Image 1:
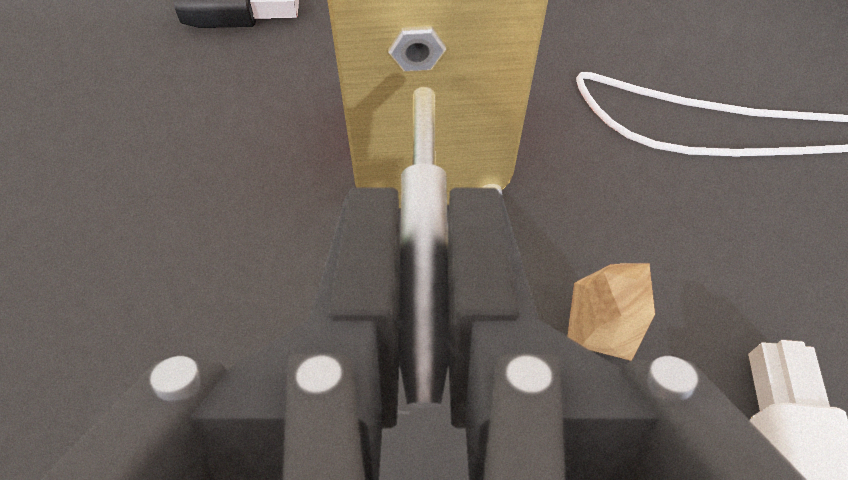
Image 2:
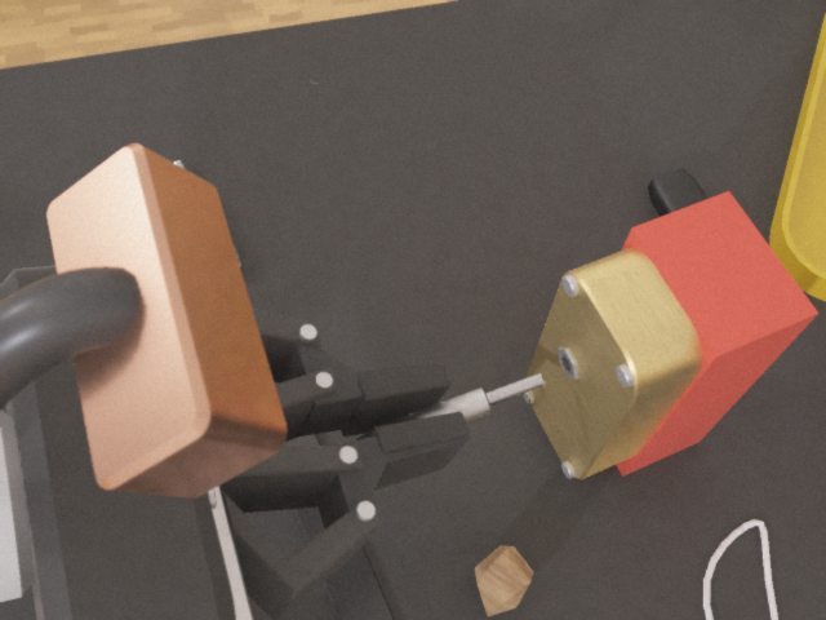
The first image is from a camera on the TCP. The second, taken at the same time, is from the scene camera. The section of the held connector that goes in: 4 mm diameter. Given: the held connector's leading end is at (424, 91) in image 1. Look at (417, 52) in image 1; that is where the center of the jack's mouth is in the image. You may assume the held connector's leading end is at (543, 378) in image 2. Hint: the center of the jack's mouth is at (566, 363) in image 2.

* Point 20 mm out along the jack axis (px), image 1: (427, 131)
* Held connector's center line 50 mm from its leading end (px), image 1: (424, 357)
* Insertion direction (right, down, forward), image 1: [-0.09, -0.84, 0.54]
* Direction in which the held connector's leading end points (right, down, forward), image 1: [0.00, -0.91, 0.41]
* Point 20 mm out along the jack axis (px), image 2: (505, 389)
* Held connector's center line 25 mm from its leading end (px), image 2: (463, 408)
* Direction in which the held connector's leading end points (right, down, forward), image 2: [0.94, -0.34, 0.05]
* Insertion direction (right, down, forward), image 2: [0.91, -0.34, 0.22]
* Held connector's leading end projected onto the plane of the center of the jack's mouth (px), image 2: (565, 369)
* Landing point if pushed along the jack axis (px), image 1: (420, 64)
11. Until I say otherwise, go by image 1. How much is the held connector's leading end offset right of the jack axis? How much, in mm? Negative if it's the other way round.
0.3
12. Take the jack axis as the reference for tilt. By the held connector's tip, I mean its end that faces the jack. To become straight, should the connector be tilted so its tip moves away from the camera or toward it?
It should be tilted so its tip moves away from the camera.
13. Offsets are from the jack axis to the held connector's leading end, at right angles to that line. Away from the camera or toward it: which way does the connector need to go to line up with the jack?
toward
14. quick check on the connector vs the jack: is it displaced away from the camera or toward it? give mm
away from the camera, 3.0 mm
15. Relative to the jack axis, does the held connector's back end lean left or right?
Left
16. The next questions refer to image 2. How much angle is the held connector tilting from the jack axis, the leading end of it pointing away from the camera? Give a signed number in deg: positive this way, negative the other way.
-10
